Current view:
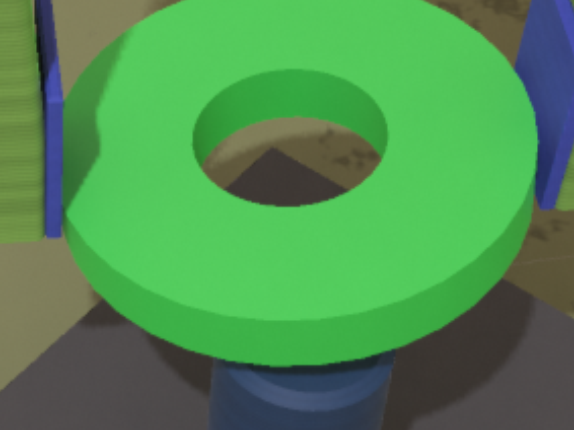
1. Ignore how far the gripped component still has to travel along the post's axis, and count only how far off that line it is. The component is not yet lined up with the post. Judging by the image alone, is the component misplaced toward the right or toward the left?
Toward the left

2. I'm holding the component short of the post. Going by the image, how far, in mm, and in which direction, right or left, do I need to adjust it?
3.9 mm, right

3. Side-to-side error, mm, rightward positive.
-3.9 mm

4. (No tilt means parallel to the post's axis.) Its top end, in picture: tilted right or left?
left

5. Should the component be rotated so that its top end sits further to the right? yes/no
yes

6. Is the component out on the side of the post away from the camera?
Yes

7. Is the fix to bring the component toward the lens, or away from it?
Toward the lens, 17.3 mm.
